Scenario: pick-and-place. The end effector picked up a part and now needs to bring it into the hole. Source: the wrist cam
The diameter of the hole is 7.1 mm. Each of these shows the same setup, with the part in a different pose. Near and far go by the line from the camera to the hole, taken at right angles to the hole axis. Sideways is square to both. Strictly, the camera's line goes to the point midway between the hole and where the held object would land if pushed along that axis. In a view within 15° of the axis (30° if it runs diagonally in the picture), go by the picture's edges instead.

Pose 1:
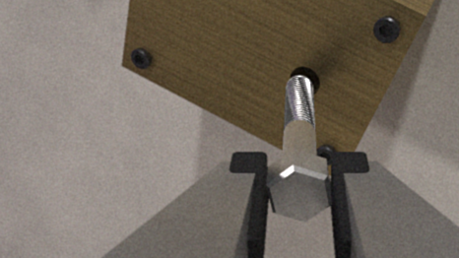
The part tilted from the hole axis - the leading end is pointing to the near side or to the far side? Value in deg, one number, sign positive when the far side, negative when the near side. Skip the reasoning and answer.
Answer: 14
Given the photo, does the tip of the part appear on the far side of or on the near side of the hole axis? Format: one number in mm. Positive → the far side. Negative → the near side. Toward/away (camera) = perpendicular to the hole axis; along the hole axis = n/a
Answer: 0
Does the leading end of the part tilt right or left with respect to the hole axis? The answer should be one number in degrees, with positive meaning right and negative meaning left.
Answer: -15
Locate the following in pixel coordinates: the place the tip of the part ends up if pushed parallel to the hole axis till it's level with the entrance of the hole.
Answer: (304, 81)
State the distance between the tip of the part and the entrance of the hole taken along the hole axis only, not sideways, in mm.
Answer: 3

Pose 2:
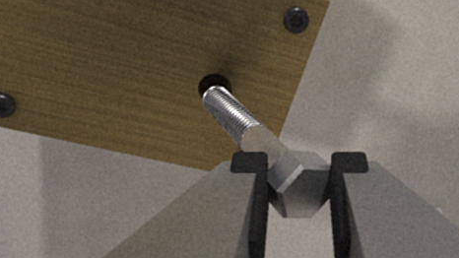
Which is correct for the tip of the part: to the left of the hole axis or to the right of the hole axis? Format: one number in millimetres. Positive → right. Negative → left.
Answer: 0
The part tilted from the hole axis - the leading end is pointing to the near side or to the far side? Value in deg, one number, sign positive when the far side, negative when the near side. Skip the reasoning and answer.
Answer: 2
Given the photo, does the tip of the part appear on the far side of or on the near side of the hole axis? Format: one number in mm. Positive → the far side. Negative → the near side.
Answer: 1
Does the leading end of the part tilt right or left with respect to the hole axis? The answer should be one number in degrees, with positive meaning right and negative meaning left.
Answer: -20
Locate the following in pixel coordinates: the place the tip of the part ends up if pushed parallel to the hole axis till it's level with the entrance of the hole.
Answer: (215, 95)
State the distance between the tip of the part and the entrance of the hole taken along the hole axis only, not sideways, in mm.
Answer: 2

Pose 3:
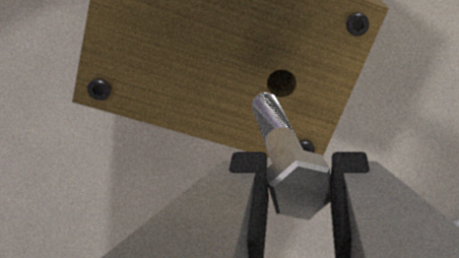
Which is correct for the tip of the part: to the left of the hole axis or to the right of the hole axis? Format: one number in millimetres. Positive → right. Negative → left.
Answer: -4
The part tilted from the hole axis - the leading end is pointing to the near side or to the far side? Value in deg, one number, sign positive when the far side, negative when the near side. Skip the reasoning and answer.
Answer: 4
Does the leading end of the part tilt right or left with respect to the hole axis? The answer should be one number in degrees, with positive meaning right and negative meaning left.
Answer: -8
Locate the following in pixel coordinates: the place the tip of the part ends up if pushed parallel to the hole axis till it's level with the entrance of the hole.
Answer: (264, 84)
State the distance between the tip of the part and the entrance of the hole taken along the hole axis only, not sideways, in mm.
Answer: 12

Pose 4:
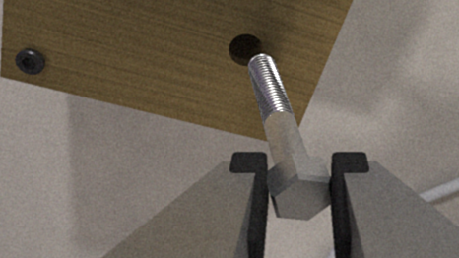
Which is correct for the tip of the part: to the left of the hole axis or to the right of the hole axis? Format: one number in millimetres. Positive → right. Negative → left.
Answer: 3
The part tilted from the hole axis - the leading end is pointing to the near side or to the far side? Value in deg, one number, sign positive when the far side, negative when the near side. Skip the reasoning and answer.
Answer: -5
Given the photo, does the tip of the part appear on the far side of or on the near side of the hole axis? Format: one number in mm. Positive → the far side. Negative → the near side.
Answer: 3
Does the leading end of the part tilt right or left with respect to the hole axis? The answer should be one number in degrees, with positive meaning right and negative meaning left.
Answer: -7
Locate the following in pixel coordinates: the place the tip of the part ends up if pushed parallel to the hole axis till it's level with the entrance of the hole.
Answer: (261, 64)
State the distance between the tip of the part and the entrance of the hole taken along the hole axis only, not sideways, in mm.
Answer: 1

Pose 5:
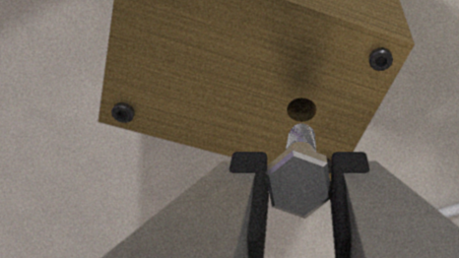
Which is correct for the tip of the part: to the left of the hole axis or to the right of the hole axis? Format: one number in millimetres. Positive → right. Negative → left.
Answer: 0
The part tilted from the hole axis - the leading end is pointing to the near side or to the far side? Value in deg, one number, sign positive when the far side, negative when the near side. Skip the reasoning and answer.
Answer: 28
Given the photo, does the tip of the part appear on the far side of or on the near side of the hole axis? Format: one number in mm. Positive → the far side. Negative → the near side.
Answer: 0
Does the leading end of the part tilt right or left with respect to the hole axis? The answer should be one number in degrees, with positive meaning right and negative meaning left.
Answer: 1
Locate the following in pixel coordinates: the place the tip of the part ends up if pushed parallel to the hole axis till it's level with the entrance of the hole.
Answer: (301, 110)
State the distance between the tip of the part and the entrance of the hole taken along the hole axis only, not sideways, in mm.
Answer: 10

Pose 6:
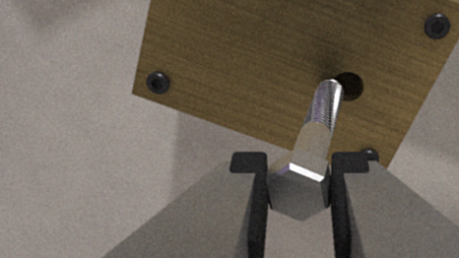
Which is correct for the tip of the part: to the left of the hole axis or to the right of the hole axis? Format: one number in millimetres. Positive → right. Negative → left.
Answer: -4
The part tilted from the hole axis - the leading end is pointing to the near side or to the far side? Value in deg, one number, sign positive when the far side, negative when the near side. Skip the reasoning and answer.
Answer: 1
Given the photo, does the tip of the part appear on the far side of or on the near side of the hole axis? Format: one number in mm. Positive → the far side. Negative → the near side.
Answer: 0
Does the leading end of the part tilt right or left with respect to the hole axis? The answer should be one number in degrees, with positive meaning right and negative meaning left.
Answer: 6
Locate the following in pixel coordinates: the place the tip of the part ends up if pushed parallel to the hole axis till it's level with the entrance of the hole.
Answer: (330, 86)
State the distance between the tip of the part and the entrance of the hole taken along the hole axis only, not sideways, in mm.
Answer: 3

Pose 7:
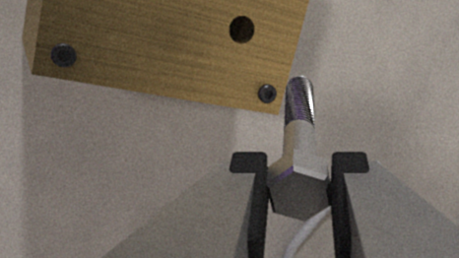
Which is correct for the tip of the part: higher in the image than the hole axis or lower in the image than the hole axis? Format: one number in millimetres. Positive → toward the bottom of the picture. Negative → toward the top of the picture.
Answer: 7
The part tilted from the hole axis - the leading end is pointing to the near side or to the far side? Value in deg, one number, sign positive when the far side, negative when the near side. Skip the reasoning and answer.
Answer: 23
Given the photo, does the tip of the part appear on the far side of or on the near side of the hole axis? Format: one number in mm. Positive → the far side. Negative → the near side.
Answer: 4
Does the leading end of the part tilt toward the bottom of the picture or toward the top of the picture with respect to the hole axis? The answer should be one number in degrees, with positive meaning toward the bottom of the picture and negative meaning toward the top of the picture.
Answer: -20
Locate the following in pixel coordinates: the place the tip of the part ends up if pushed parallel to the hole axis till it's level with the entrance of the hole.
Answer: (246, 61)
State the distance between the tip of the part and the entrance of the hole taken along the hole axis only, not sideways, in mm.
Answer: 29

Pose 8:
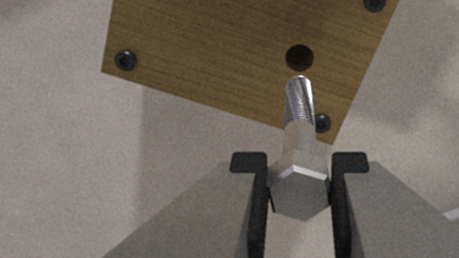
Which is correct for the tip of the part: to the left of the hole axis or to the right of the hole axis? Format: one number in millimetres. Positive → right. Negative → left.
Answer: 0
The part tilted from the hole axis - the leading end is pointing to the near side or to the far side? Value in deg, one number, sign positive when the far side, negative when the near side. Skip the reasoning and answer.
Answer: 0
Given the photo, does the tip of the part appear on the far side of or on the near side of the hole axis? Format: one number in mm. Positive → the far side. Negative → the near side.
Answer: 0
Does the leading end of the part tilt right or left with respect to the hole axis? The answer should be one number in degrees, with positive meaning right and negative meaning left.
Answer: 0
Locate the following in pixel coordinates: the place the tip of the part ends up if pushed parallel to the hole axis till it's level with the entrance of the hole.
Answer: (299, 58)
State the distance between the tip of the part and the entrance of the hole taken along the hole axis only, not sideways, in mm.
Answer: 17
